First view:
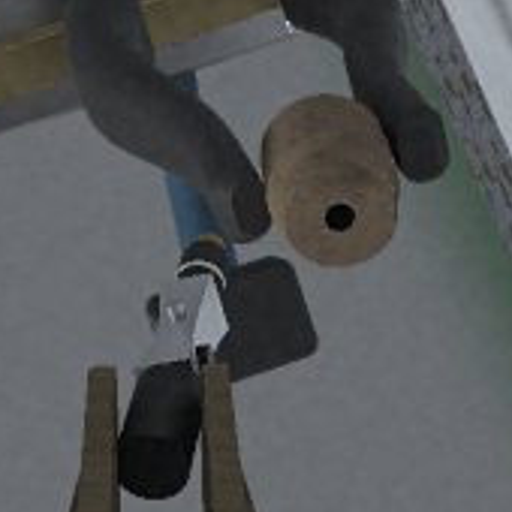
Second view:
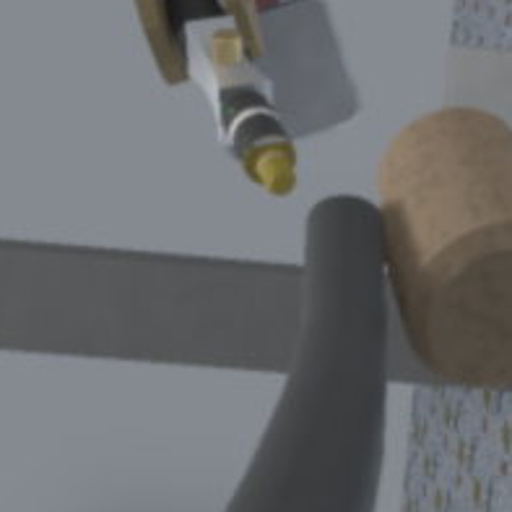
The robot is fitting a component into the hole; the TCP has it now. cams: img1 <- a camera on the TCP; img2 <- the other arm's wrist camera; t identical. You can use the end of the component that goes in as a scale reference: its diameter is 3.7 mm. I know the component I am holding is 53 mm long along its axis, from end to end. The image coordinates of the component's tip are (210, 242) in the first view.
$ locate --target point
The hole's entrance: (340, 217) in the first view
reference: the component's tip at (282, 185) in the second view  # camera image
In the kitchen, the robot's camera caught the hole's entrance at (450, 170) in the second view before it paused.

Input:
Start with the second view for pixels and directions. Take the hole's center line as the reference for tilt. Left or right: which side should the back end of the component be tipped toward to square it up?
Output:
Right
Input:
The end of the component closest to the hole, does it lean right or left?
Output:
It leans right.
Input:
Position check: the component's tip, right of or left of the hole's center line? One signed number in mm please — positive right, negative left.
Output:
-18
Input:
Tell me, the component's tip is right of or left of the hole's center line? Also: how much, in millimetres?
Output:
Left, 18 mm
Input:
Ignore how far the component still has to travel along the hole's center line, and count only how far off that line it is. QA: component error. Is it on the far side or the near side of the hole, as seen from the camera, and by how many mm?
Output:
Far side, 1 mm
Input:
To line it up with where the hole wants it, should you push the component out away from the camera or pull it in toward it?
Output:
Pull in
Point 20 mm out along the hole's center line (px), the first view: (358, 285)
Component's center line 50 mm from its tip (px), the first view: (155, 452)
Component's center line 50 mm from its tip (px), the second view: (194, 12)
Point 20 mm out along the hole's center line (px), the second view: (412, 79)
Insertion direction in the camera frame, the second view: [0.16, 0.40, -0.90]
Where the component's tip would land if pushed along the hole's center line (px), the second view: (291, 226)
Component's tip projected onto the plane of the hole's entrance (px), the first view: (208, 216)
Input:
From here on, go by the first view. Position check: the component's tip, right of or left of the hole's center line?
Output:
Left
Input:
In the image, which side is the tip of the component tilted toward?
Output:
Right
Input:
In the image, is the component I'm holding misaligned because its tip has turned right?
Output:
Yes
